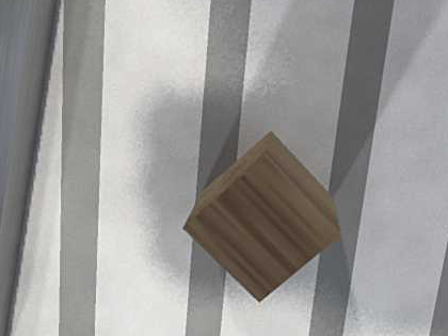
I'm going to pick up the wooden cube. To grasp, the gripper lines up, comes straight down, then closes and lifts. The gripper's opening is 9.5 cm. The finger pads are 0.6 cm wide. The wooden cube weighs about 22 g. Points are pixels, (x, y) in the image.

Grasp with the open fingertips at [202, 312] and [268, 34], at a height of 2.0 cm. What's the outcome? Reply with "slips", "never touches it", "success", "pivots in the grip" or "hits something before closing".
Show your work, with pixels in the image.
Way in: clear.
The fingers overlap it by 1.4 cm from their tips.
They meet a corner or a slope.
That's too steep for friction to hold.
Answer: slips
